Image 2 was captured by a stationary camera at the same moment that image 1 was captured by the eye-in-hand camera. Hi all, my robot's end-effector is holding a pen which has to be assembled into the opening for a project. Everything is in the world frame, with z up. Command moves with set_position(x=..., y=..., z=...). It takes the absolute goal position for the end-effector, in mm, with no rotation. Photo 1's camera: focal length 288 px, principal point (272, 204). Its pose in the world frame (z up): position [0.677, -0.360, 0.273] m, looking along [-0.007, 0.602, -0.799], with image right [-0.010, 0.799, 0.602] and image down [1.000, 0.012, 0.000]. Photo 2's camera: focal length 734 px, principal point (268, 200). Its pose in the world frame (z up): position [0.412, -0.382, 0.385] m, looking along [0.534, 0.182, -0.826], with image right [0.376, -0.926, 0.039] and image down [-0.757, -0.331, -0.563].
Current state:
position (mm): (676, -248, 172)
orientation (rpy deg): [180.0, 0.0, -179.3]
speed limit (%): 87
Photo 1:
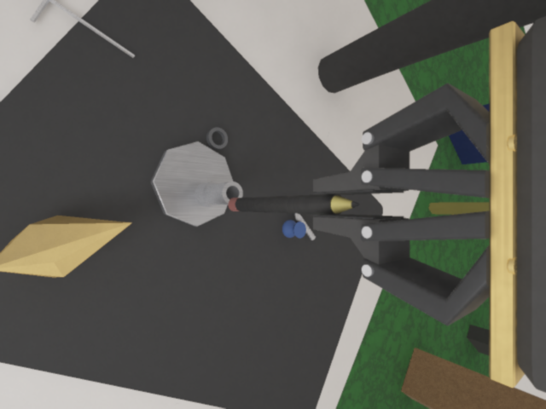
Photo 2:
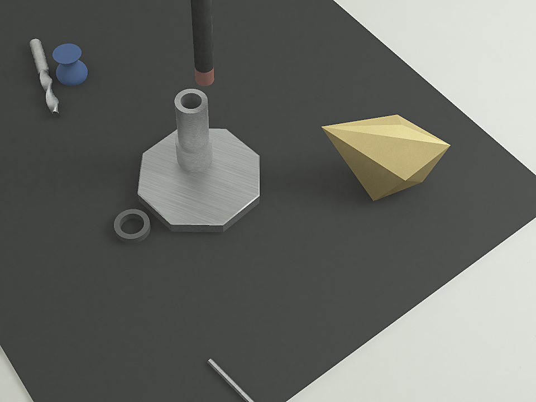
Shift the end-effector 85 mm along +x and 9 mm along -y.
set_position(x=761, y=-257, z=172)
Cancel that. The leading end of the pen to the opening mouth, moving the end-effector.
set_position(x=667, y=-243, z=162)
